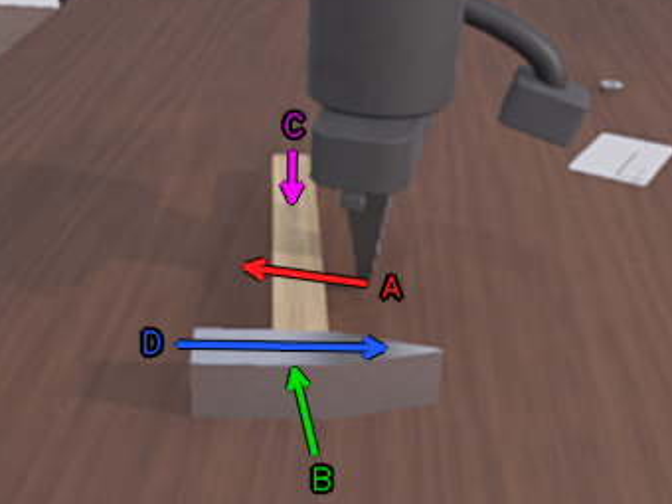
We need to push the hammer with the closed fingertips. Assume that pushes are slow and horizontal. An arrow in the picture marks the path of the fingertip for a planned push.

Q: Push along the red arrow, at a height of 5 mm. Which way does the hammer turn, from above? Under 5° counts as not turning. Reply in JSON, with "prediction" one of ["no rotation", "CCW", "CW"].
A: {"prediction": "CCW"}
